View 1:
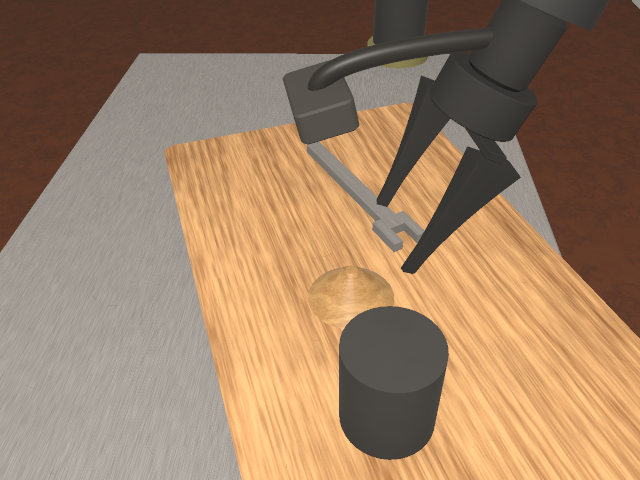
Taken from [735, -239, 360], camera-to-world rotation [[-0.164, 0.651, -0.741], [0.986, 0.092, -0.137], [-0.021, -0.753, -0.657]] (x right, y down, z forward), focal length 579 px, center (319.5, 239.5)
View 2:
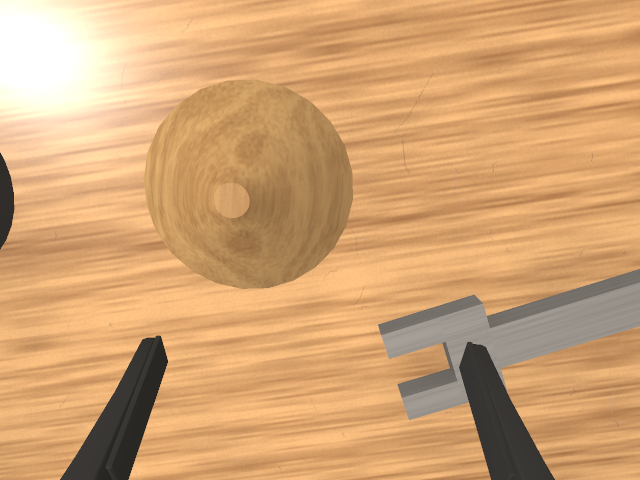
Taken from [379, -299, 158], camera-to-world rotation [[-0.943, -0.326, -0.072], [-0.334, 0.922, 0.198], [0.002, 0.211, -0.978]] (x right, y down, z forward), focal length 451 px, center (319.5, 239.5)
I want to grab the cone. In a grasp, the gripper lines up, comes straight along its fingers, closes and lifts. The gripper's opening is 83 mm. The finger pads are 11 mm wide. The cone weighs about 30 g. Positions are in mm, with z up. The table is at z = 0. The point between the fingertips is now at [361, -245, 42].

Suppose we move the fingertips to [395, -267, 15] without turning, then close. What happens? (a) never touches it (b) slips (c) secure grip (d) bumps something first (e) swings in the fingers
b
